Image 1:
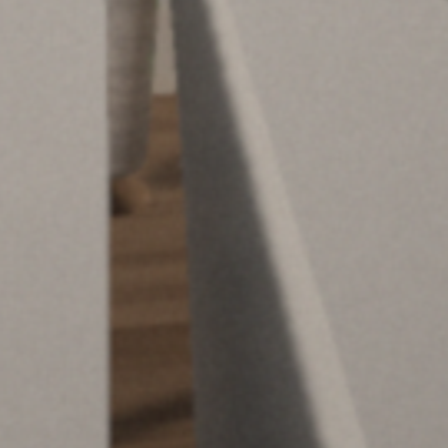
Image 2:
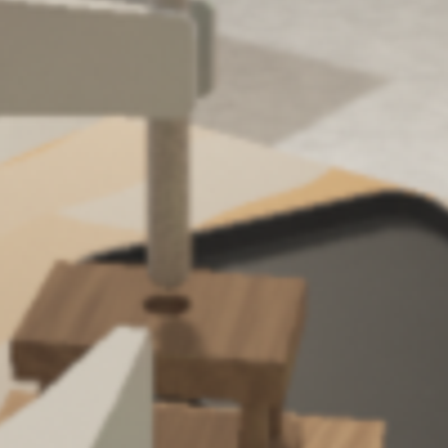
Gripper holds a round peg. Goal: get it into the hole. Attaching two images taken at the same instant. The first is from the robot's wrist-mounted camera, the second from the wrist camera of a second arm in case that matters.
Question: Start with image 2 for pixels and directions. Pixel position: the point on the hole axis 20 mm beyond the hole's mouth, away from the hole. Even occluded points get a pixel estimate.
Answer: x=166, y=195
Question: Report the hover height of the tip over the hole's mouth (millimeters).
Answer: 3
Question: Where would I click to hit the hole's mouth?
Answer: x=167, y=304
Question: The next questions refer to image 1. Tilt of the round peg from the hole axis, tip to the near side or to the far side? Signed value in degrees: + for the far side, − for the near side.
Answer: 0
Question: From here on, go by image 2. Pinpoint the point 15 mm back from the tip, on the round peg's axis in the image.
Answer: x=168, y=205
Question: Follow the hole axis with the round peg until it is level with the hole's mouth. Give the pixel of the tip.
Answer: x=169, y=304
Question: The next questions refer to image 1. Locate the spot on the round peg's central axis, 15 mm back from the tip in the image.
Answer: x=122, y=70
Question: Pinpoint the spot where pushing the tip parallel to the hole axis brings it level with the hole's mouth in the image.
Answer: x=114, y=192
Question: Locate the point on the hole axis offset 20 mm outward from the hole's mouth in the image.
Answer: x=122, y=59
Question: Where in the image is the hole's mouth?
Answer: x=113, y=194
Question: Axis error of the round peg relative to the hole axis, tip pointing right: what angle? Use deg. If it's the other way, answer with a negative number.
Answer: 0
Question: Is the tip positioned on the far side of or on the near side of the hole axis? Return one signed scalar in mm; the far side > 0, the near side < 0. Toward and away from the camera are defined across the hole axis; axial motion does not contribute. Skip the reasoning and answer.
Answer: 0
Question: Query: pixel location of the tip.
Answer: x=115, y=172
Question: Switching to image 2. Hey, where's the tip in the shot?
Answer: x=169, y=287
